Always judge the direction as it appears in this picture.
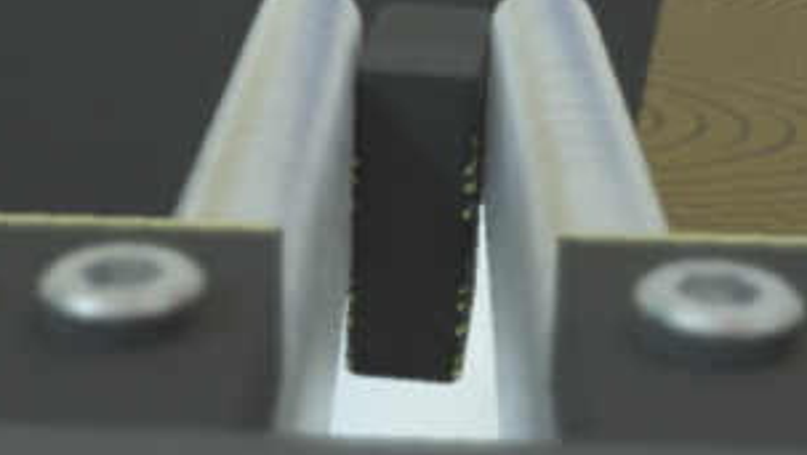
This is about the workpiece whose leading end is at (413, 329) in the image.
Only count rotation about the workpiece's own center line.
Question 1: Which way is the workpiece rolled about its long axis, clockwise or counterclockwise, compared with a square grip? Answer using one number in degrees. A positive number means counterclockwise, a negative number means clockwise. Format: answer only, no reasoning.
-5
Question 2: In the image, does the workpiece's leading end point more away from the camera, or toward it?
away
